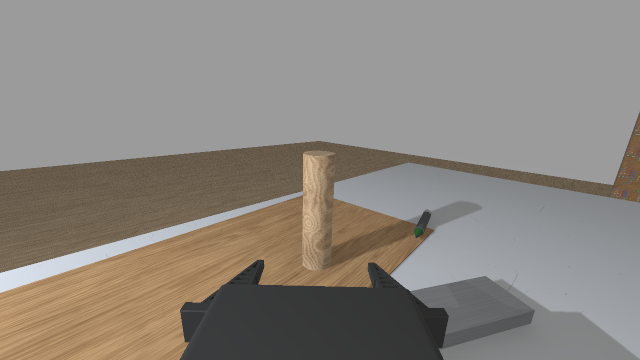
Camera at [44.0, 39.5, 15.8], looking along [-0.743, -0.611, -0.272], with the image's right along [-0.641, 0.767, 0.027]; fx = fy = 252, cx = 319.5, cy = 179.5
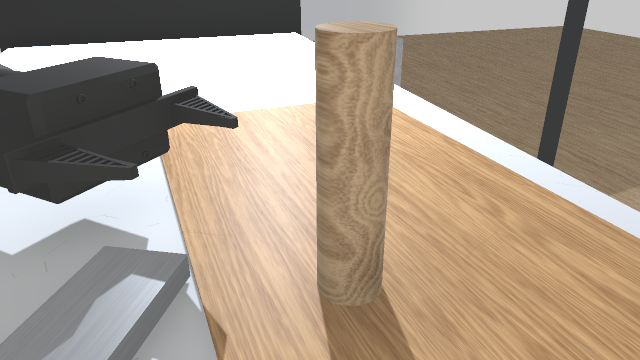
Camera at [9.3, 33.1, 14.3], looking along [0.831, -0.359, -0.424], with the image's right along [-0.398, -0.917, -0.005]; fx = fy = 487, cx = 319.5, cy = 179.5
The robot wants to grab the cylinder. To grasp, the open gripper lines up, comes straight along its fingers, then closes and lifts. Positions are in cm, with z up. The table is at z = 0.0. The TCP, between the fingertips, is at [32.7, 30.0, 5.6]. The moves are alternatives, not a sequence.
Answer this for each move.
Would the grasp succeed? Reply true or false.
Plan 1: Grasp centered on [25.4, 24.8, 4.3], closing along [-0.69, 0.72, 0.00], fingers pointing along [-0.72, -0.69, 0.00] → true
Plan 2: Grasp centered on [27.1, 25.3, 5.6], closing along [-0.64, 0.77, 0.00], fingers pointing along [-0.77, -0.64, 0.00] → false
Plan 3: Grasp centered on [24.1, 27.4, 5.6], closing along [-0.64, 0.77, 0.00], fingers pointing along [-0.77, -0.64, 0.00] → false
